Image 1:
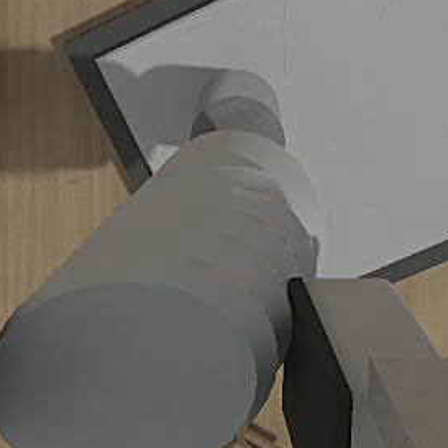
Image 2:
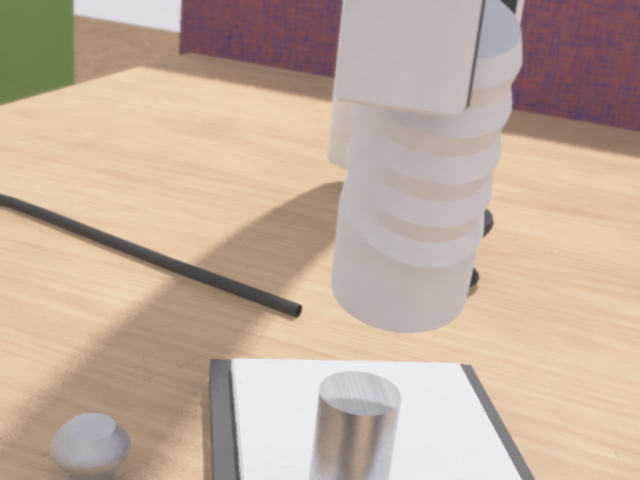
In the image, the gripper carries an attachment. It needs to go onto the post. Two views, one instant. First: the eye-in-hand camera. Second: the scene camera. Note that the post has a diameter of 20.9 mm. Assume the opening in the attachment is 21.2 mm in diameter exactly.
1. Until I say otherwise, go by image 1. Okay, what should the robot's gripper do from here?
Swing the attachment's tail end 14° right and 4° toward the top of the picture, pivoting on its leading end. Move the attachment 5.8 mm toward the top of the picture. Then slide it straight on.
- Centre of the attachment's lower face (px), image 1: (236, 209)
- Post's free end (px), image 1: (237, 142)
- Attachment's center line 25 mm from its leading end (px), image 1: (201, 259)
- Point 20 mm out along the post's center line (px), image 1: (237, 166)
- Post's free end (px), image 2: (360, 392)
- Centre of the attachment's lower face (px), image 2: (398, 288)
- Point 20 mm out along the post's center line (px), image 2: (369, 321)
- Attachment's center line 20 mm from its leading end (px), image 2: (409, 219)
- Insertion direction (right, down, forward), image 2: [-0.10, 0.92, 0.37]
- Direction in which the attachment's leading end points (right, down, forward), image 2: [-0.08, 0.81, 0.59]
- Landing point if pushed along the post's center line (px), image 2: (382, 398)
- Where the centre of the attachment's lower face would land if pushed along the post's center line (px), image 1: (236, 168)
